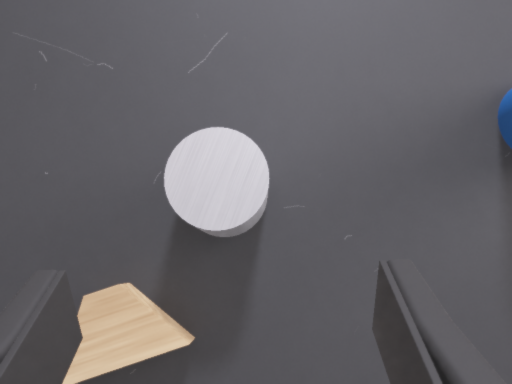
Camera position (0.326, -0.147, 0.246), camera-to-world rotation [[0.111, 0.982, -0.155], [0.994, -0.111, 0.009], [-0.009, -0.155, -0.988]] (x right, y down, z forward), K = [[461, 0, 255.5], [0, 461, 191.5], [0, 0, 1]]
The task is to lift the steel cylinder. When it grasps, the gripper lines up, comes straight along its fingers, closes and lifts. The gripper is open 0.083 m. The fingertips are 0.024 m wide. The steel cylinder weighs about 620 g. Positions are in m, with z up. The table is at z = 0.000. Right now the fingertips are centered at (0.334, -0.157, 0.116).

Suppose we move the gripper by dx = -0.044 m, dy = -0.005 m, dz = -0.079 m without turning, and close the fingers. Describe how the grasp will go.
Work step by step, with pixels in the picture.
Open fingertips: (126, 194) and (306, 188)
Their height above the table: 0.036 m
Way in: clear.
The fingers overlap it by 0.020 m from their tips.
Width at the pads: 0.045 m
Once gripped, the pads press on it head-on.
Weight: about 620 g
Center of mass: (221, 187)
The pads can hold that.
Answer: It's held firmly, and lifts cleanly.

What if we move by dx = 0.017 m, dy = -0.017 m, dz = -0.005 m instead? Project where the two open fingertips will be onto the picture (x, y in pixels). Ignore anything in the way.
(26, 370) and (320, 361)

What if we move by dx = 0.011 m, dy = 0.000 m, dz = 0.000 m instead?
(77, 344) and (381, 335)
